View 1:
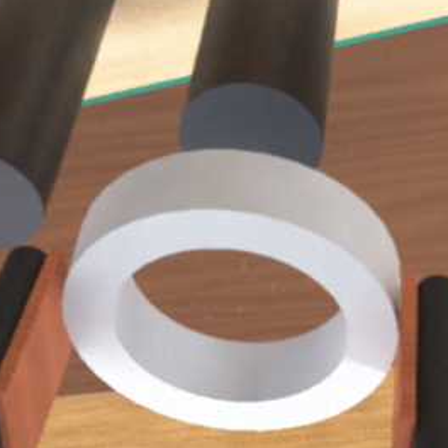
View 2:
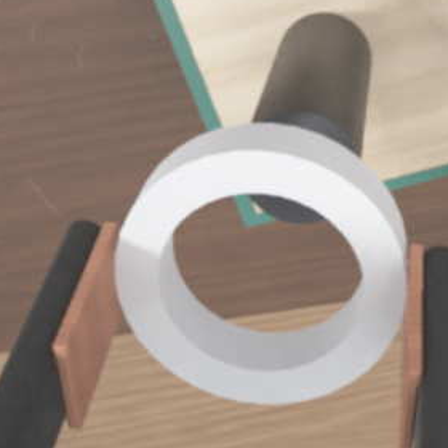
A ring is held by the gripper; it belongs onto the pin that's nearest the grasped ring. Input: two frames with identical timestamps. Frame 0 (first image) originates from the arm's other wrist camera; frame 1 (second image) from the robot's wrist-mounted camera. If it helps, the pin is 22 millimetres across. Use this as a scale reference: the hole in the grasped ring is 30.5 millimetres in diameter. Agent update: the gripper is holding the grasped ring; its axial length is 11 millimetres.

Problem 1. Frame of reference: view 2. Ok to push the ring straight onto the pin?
Yes. It's lined up and straight, so slide it straight on.

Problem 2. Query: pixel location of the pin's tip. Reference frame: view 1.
(250, 142)

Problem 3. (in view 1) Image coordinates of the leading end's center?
(240, 270)

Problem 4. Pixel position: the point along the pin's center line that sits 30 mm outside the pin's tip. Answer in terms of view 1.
(225, 286)

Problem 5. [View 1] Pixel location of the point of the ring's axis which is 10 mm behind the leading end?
(231, 326)

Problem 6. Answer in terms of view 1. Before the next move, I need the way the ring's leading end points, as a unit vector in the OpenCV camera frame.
[0.04, -0.74, 0.67]

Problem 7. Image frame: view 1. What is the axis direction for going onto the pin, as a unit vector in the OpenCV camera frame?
[0.04, -0.74, 0.67]

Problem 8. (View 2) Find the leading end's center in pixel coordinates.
(269, 251)

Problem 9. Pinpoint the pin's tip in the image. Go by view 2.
(299, 169)

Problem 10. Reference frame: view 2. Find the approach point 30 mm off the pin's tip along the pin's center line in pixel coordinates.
(280, 248)

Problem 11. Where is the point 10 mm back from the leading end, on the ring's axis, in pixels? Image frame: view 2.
(261, 283)

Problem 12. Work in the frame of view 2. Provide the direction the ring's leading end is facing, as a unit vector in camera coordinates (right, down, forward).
[0.02, -0.49, 0.87]

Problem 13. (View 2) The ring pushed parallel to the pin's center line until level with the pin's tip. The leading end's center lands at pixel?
(288, 176)

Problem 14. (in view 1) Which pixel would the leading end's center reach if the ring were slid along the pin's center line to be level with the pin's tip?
(263, 134)

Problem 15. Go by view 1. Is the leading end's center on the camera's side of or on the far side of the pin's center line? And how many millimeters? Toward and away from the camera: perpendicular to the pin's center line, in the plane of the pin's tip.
camera's side, 2 mm
